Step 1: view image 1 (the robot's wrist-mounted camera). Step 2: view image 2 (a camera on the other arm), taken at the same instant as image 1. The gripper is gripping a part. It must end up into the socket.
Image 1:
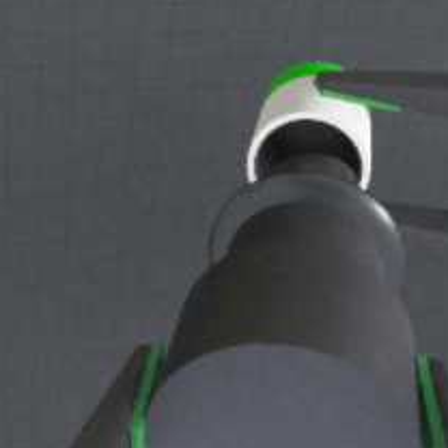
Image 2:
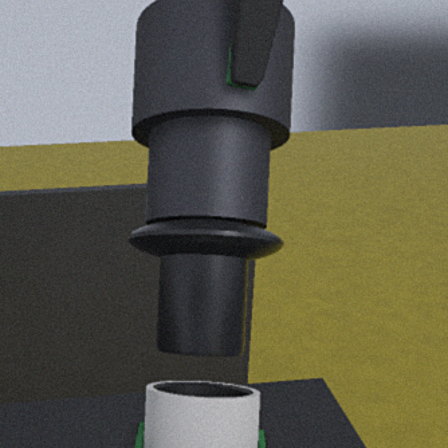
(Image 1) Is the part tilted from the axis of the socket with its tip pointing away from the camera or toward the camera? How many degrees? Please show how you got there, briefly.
If it were straight, the part would be seen about 28° from end-on
It's seen about 28° from end-on
Its back end leans 28 - 28 = 0°
Answer: 0°

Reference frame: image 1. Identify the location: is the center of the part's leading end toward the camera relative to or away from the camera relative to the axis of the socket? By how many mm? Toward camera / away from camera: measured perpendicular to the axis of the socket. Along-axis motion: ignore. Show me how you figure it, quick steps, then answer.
Image 1: tip at [312, 194], socket at [307, 168]
Image 2: tip at [199, 352], socket at [202, 389]
Let g be the gap along the axis, d the offset away from image 1's camera, and s the offset to the right in image 1
s ≈ 2.5 mm
In image 1 it looks 7.1 mm out along the axis: 0.44 g + 0.9 d - 0.01 s = 7.1
In image 2 it looks 11.3 mm out along the axis: 0.99 g - 0.03 d - 0.14 s = 11.3
Solving: g = 11.8 mm, d = 2.1 mm
Answer: 2.1 mm away

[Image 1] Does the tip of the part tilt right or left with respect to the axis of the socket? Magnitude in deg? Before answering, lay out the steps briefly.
Tip at [312, 194]
50 mm back along its center line: [299, 296]
If it were straight, that would be at [299, 296]
The difference has a component of 0.3 px right
At about 4.41 px/mm, that's 0.3 / 4.41 = 0.1 mm
Its back end leans asin(0.1 / 50) = 0° that way
Answer: 0°
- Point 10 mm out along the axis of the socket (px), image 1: [305, 184]
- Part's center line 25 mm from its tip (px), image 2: [203, 272]
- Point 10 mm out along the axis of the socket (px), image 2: [204, 357]
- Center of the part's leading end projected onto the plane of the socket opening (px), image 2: [197, 390]
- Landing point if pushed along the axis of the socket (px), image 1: [315, 176]
